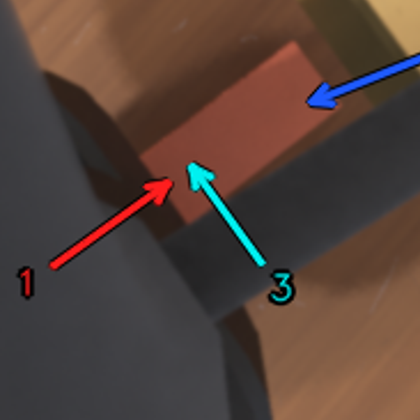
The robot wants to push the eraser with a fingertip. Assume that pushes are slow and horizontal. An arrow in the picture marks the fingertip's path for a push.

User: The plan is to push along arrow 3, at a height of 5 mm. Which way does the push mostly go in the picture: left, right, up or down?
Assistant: up

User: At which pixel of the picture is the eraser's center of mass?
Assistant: (237, 133)

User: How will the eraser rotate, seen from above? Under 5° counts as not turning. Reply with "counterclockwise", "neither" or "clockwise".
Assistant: clockwise
